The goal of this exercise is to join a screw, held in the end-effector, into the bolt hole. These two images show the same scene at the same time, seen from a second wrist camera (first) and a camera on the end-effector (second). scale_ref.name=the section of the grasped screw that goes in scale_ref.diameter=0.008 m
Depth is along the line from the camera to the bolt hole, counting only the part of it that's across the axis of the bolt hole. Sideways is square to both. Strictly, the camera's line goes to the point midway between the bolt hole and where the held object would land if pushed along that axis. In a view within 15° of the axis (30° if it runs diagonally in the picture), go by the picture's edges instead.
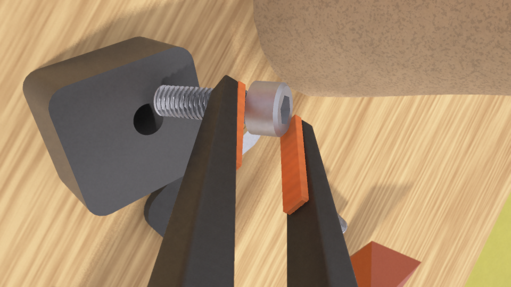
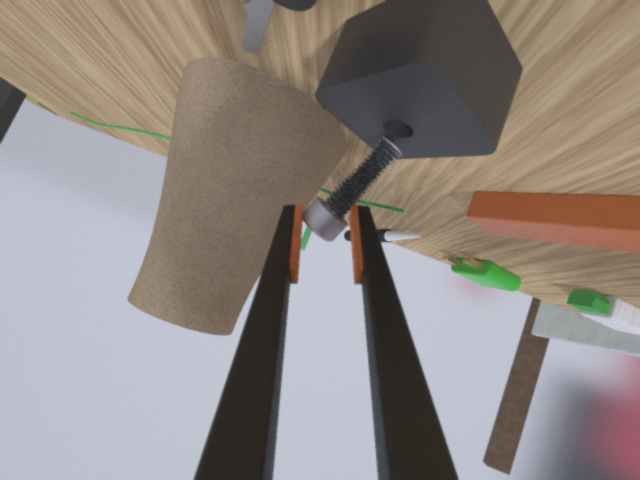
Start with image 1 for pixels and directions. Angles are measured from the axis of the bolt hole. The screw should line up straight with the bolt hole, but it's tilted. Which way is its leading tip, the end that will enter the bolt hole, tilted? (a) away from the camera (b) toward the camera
b
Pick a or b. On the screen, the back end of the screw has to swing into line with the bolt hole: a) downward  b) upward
a
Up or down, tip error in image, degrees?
Down 18.5°
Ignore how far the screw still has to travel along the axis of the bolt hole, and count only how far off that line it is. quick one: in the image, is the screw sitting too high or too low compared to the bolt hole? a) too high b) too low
a
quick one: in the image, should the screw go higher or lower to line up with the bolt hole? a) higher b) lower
b
